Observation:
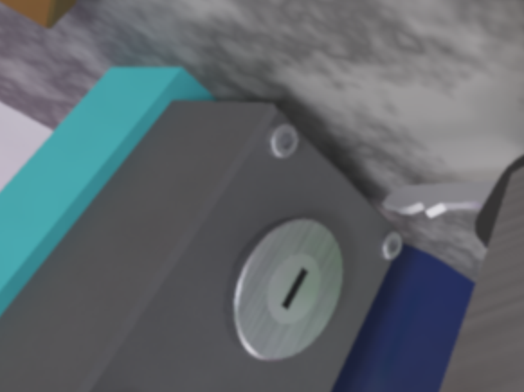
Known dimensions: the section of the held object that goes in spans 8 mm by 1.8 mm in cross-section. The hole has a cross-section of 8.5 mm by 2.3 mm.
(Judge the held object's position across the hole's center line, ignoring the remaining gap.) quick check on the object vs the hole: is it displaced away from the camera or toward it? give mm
away from the camera, 9.5 mm
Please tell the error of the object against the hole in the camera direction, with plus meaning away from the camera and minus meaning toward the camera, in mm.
+9.5 mm
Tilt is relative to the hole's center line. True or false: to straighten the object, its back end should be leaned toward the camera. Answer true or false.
false
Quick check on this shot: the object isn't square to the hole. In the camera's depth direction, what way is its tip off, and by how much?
Away from the camera, 11°
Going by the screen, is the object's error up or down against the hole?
The error is up on the screen.
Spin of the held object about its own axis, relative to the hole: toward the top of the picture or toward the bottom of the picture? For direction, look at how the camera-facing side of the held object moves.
up
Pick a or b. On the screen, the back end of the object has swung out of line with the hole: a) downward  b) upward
b
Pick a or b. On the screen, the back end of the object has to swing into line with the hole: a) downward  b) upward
a
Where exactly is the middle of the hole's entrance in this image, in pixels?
[294, 288]
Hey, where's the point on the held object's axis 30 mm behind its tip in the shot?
[490, 198]
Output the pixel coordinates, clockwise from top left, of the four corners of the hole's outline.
[302, 266], [308, 271], [287, 310], [280, 305]
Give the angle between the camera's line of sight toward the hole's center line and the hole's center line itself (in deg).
46°
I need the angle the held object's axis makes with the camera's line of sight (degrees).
41°
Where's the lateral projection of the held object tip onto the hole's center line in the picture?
[336, 296]
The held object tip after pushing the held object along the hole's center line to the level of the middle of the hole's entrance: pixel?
[348, 198]
